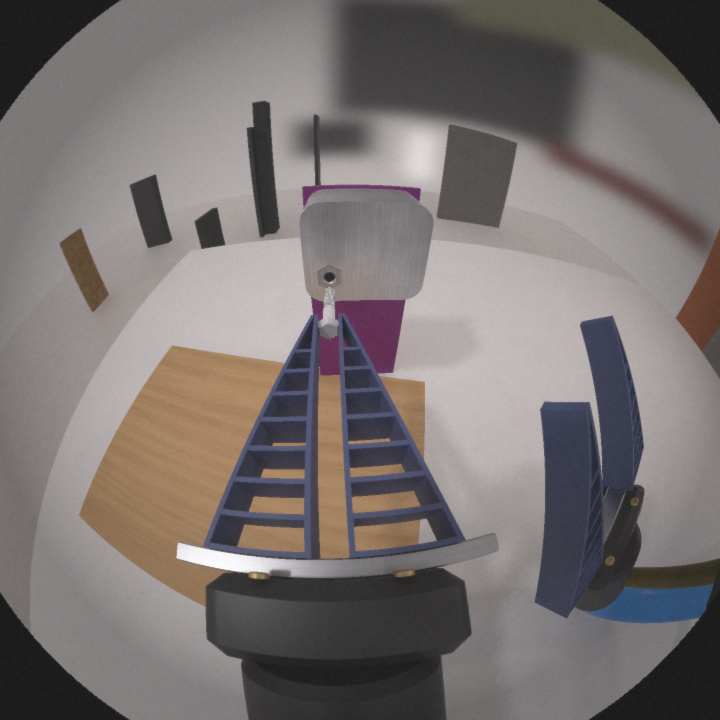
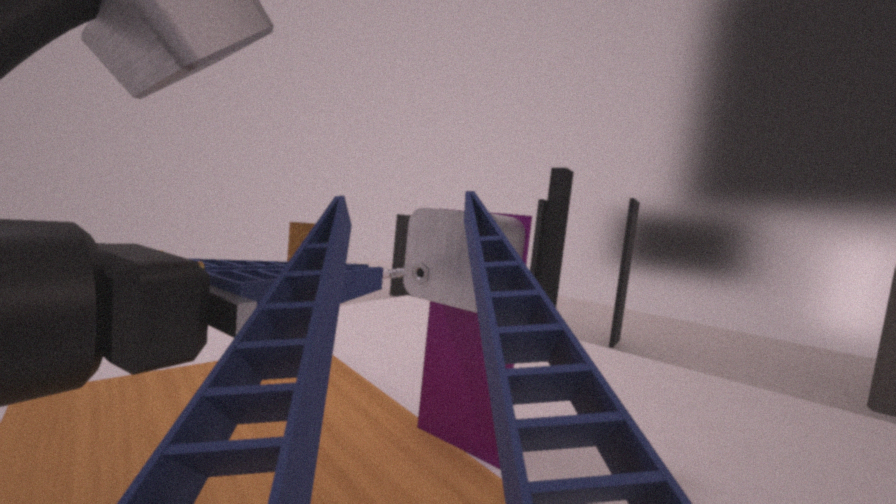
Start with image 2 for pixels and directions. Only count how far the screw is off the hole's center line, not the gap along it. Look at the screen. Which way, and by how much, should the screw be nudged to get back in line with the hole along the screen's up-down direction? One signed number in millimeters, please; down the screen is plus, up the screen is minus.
+1.5 mm
